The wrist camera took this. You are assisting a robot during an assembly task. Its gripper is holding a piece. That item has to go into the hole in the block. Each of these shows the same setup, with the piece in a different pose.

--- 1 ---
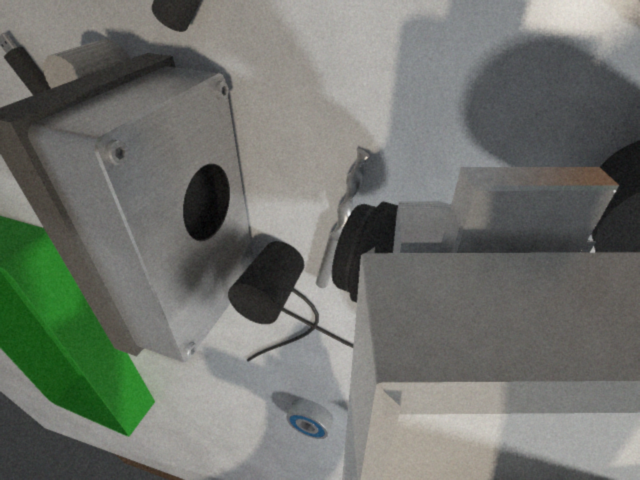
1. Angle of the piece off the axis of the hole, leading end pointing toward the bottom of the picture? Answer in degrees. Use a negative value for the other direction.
-4
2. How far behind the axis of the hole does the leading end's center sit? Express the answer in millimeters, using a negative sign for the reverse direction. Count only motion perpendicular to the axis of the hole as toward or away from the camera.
-7
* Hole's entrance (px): (208, 203)
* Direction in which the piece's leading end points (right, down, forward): [-0.91, -0.30, 0.30]
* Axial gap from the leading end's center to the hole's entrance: 63 mm

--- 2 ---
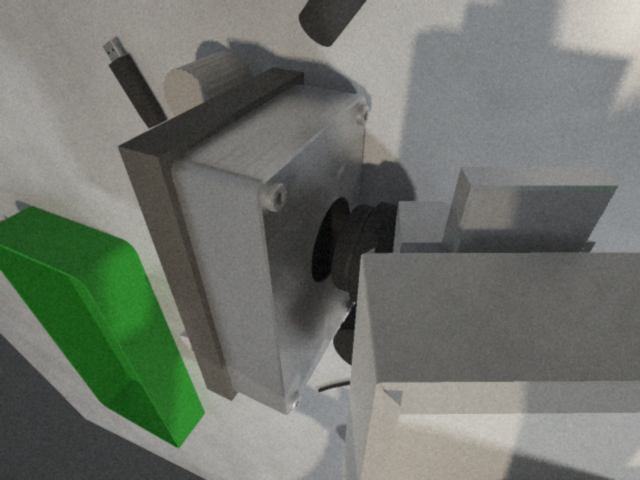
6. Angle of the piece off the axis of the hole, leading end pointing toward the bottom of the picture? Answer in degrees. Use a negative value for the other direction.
0
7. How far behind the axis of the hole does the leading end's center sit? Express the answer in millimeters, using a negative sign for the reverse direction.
0
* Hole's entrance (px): (332, 240)
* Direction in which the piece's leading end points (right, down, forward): [-0.90, -0.29, 0.33]
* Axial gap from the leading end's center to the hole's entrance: 7 mm

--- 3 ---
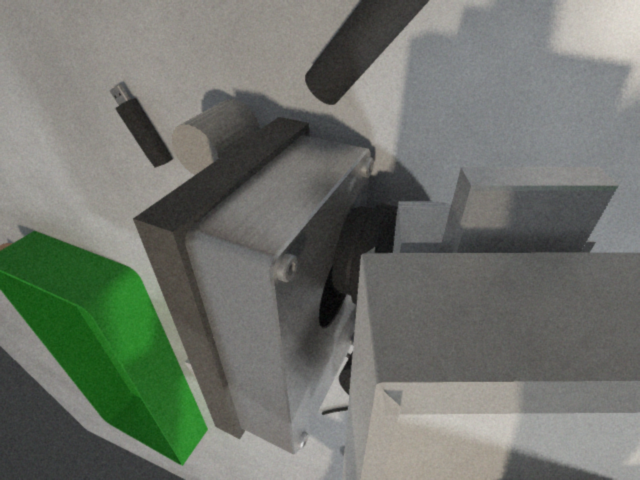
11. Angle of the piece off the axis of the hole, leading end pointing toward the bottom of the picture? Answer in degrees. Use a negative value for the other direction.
2
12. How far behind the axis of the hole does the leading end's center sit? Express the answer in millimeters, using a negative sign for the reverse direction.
-6
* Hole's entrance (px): (338, 286)
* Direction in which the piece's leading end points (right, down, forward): [-0.92, -0.25, 0.31]
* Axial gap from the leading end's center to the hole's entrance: 1 mm
